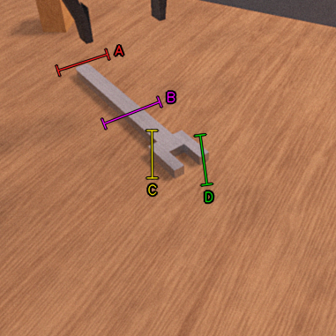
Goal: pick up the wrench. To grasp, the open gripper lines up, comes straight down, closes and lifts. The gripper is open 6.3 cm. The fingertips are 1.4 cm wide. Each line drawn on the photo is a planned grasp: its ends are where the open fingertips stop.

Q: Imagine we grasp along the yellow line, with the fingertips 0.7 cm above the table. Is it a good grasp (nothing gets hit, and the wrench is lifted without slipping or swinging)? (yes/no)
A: no
